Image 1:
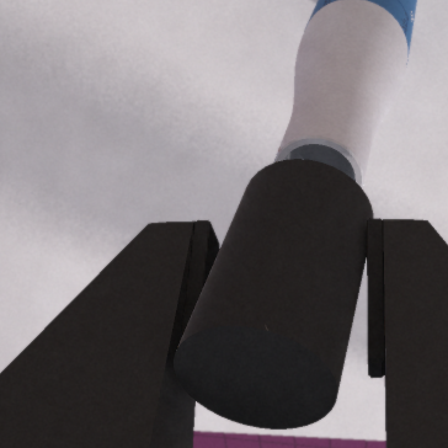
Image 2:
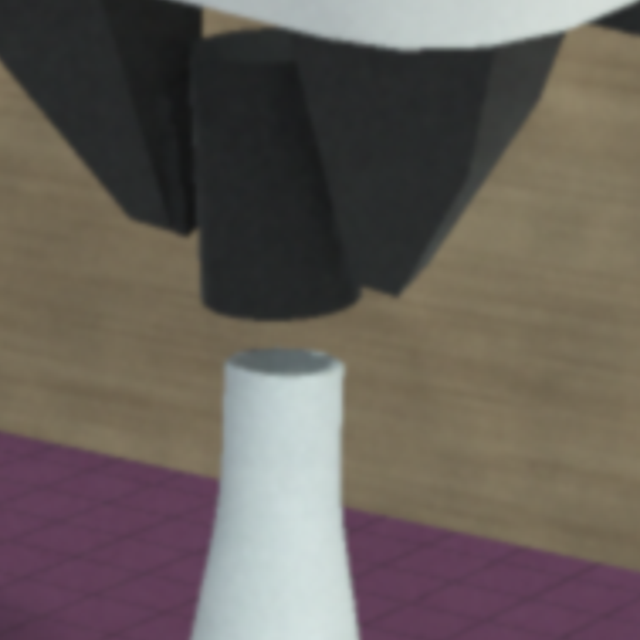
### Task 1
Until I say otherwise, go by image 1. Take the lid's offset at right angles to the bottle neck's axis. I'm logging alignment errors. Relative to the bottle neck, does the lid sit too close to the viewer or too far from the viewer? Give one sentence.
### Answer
It sits too far from the viewer.
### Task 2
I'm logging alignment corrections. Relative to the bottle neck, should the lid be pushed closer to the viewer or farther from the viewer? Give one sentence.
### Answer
It should be pushed closer to the viewer.
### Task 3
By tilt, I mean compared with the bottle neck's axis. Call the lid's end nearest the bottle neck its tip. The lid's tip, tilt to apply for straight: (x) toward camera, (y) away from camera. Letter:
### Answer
y
